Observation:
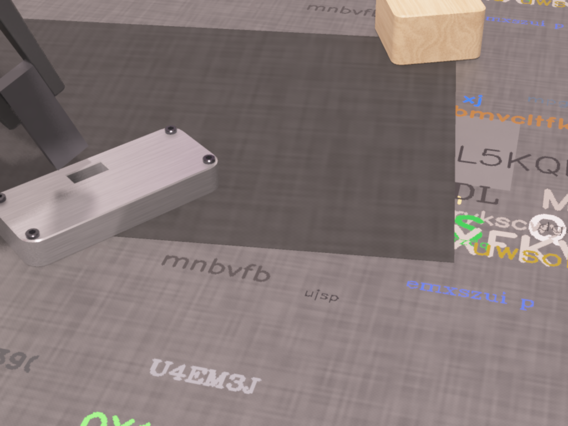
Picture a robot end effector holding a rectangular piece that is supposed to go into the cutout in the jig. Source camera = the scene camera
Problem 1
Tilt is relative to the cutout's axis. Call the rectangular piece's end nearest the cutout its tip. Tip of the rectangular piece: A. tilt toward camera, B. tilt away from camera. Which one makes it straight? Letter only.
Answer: A
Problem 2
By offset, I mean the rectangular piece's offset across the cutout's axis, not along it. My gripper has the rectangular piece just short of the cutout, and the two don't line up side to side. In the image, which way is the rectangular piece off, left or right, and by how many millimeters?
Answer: Left, 7.3 mm
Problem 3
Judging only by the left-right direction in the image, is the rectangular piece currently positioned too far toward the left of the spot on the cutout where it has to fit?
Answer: Yes
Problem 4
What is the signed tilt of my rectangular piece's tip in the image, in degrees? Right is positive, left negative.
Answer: 20°
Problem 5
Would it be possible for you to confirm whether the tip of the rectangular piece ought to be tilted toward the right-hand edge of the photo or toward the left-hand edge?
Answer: It ought to be tilted toward the left-hand edge.
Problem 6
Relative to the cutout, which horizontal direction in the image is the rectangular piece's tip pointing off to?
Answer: Right
